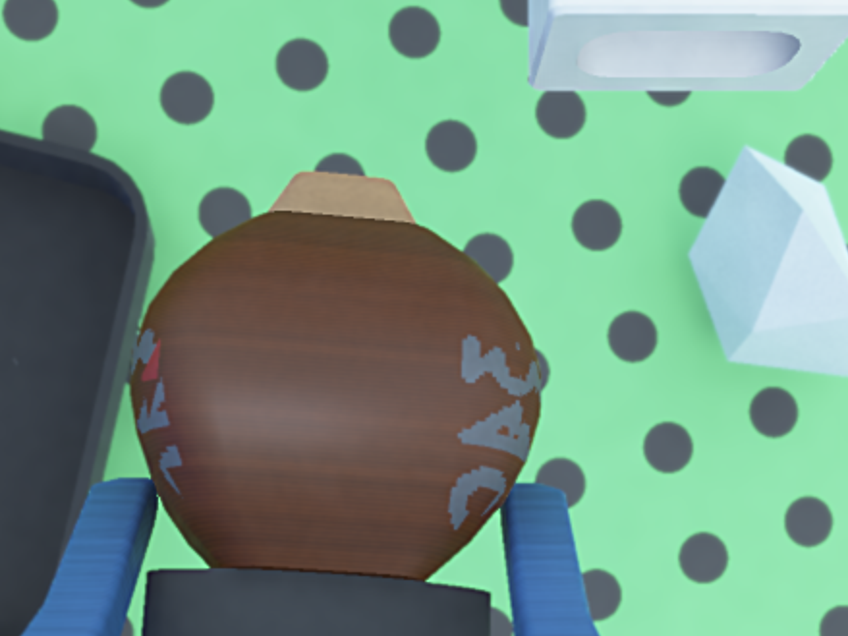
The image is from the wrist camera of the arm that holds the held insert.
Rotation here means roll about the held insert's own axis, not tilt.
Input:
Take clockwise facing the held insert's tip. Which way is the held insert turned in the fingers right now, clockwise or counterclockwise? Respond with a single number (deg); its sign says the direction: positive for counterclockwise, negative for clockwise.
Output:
7
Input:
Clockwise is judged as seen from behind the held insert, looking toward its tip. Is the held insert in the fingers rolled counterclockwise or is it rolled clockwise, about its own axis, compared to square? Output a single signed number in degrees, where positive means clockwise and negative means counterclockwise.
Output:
7
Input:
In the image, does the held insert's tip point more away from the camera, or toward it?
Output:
away
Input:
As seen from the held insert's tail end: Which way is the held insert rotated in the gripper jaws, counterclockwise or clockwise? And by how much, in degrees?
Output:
clockwise, 7°
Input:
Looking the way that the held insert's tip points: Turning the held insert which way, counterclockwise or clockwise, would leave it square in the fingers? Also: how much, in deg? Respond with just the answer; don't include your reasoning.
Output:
counterclockwise, 7°
